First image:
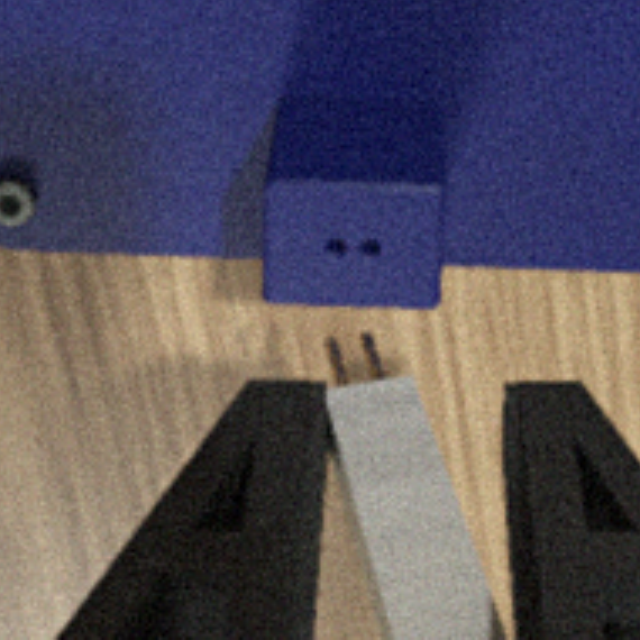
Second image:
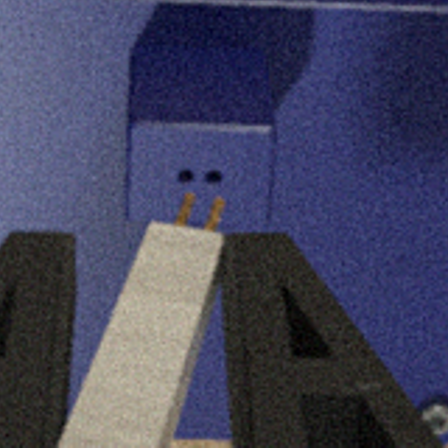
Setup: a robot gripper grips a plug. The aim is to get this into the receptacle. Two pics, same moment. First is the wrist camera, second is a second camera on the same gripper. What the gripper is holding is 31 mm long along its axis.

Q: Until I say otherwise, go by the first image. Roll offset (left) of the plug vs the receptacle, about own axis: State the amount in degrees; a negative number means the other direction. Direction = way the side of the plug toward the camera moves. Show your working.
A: Across its tip, its midline runs from (323, 344) to (372, 336)
Matched to the receptacle, that would run from (323, 343) to (372, 337)
So it's rolled about 2° left
Answer: 2
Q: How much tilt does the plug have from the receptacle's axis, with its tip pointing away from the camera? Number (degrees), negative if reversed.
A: -2
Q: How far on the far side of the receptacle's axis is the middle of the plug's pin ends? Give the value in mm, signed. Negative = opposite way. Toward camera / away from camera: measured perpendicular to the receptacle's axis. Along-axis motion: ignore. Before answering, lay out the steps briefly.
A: The first image: tip at (348, 340), receptacle at (352, 248)
The second image: tip at (204, 199), receptacle at (199, 177)
Let g be the gap along the axis, d the offset away from the first image's camera, and s the offset to the right in the first image
s ≈ 0.1 mm
In the first image it looks 6.2 mm out along the axis: 0.57 g + 0.82 d = 6.2
In the second image it looks 1.8 mm out along the axis: 0.61 g - 0.79 d - 0.1 s = 1.8
Solving: g = 6.7 mm, d = 2.9 mm
Answer: 2.9
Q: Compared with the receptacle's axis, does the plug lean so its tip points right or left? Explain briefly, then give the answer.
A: Tip at (348, 340)
20 mm back along its center line: (419, 565)
If it were straight, that would be at (333, 561)
The difference has a component of 86.7 px right
At about 17.02 px/mm, that's 86.7 / 17.02 = 5.1 mm
Its tail end leans asin(5.1 / 20) = 15° that way, so its tip points left
Answer: left
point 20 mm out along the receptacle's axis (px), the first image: (340, 439)
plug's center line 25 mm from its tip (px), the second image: (124, 420)
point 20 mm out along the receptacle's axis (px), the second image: (209, 345)
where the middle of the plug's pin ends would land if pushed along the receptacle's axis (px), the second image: (201, 150)
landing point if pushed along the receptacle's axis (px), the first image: (351, 281)
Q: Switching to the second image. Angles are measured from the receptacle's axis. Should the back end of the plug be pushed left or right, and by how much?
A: Right, 14°
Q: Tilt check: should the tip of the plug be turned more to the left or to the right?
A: left
